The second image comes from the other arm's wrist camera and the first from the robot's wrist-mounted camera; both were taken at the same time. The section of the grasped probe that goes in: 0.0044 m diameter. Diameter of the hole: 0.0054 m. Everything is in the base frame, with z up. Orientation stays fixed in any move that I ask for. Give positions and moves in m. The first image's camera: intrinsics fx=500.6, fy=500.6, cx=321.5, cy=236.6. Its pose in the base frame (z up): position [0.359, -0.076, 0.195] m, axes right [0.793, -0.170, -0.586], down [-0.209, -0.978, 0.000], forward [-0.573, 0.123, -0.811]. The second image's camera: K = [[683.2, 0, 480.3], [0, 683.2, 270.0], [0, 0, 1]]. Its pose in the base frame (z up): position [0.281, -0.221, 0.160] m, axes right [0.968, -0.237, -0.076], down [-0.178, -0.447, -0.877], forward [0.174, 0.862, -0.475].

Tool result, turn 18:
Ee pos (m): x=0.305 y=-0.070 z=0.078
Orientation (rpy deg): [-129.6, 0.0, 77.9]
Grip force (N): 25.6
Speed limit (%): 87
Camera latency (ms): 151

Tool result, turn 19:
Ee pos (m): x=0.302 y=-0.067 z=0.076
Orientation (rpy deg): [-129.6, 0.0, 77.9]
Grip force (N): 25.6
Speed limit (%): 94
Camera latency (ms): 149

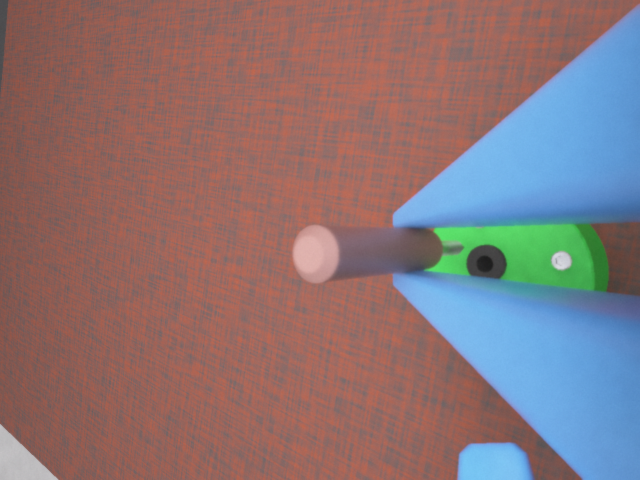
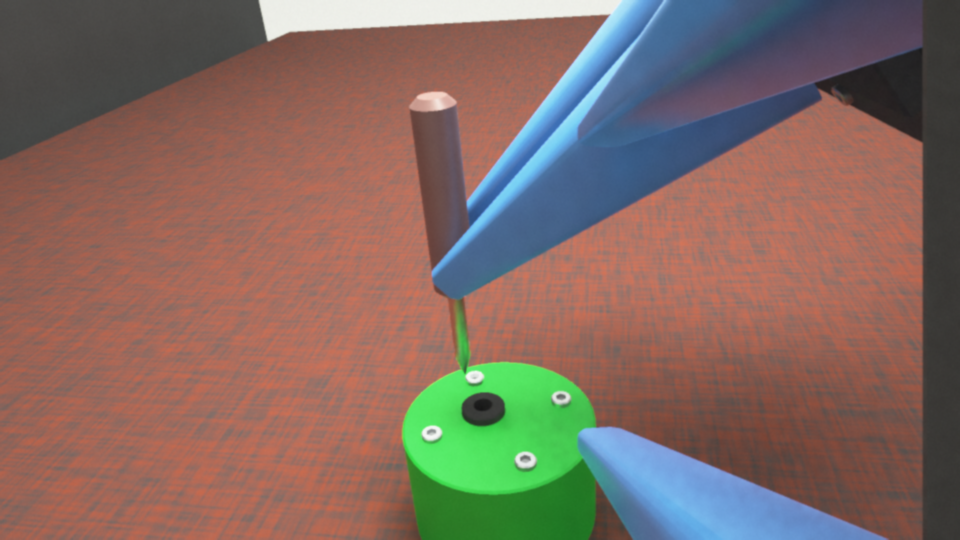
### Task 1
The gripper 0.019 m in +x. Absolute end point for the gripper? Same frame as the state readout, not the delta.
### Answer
x=0.321 y=-0.067 z=0.076
